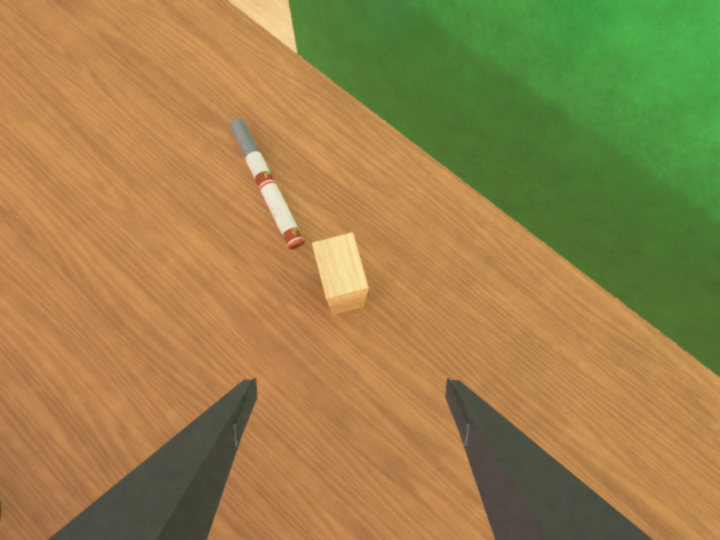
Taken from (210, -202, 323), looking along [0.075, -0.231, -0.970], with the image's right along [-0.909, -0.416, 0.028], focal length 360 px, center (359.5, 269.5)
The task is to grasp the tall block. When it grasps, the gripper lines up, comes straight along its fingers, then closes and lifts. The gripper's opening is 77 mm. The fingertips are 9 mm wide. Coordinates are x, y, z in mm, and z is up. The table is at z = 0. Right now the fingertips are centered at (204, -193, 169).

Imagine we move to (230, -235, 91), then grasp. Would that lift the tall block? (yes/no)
no
